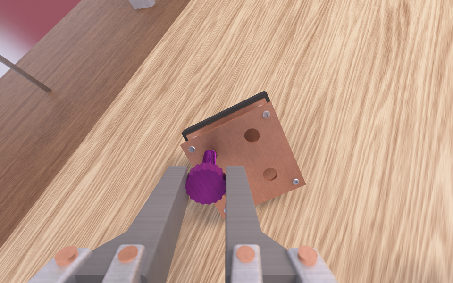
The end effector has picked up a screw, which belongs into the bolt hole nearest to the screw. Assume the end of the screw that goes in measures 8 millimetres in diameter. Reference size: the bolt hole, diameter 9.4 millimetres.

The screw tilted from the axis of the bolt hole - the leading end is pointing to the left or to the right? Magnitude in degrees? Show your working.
Leading end at (210, 154)
30 mm back along its center line: (206, 180)
If it were straight, that would be at (205, 177)
The difference has a component of 1.6 px to the right
At about 2.06 px/mm, that's 1.6 / 2.06 = 0.8 mm
Its rear end leans asin(0.8 / 30) = 2° that way, so its leading end points to the left
=> 2 degrees left

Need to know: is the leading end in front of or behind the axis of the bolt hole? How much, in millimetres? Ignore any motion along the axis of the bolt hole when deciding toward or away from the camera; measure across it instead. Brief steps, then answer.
Leading end at (210, 154), bolt hole at (210, 155)
Gap along the axis ≈ 2.2 mm
Pushed straight in, it lands at (210, 153)
Its miss has a component of 1.5 px toward the viewer
Scale that way ≈ 1.48 px/mm
Offset = 1.5 / 1.48 = 1.0 mm
=> 1.0 mm in front

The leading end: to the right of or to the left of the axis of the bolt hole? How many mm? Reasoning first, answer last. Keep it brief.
Leading end at (210, 154), bolt hole at (210, 155)
Gap along the axis ≈ 2.2 mm
Pushed straight in, it lands at (210, 153)
Its miss has a component of 0.1 px to the right
Scale that way ≈ 1.59 px/mm
Offset = 0.1 / 1.59 = 0.1 mm
=> 0.1 mm right

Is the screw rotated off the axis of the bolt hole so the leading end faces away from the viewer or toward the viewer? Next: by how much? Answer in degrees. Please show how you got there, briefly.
Leading end at (210, 154)
30 mm back along its center line: (206, 180)
If it were straight, that would be at (205, 177)
The difference has a component of 2.8 px away from the viewer
At about 1.85 px/mm, that's 2.8 / 1.85 = 1.5 mm
Its rear end leans asin(1.5 / 30) = 3° that way, so its leading end points toward the viewer
=> 3 degrees toward

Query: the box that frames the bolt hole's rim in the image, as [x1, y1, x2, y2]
[202, 148, 217, 162]

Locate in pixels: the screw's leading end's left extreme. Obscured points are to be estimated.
(204, 153)

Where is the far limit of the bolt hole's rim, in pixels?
(208, 161)

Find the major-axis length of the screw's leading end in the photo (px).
12

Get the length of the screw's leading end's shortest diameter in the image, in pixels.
11

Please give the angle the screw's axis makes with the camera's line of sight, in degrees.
24

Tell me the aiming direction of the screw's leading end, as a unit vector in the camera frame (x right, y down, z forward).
[-0.02, -0.35, 0.94]

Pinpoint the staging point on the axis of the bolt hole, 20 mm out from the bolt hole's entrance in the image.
(207, 168)
